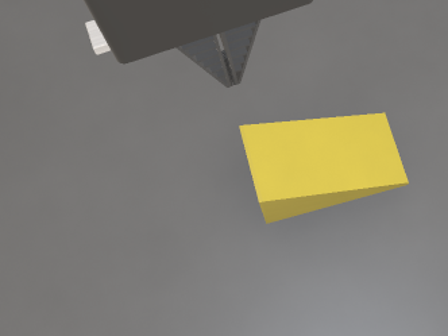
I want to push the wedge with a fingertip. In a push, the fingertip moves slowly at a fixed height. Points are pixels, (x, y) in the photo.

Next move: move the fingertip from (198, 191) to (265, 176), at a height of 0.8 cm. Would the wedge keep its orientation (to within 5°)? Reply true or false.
true
